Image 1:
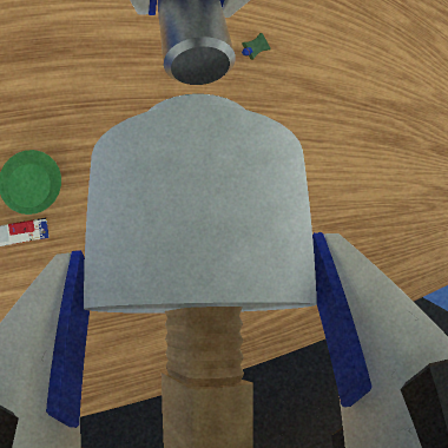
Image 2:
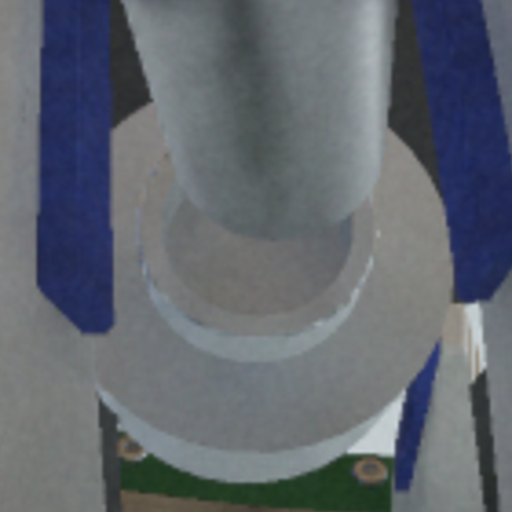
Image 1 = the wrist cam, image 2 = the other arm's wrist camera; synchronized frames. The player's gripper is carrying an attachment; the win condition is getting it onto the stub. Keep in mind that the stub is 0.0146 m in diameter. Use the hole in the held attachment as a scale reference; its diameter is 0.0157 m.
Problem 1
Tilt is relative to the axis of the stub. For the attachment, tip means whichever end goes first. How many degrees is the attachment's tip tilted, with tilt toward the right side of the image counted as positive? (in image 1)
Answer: 5.9°

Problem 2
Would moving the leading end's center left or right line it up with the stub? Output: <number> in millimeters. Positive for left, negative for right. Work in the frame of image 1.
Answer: -2.5

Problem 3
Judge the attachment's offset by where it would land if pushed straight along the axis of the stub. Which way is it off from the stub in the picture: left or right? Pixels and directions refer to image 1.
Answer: Left

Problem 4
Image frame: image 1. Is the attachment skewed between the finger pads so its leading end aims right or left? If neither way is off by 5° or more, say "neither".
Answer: neither
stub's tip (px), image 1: x=200, y=66
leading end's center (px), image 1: x=196, y=125
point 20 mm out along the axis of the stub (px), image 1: x=214, y=148
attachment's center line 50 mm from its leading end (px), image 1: x=202, y=418
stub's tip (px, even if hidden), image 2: x=279, y=149
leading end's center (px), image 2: x=257, y=223
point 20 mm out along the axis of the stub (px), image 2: x=290, y=248
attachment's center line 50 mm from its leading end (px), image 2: x=243, y=358
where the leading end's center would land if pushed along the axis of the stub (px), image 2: x=244, y=147
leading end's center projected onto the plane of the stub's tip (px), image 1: x=188, y=68
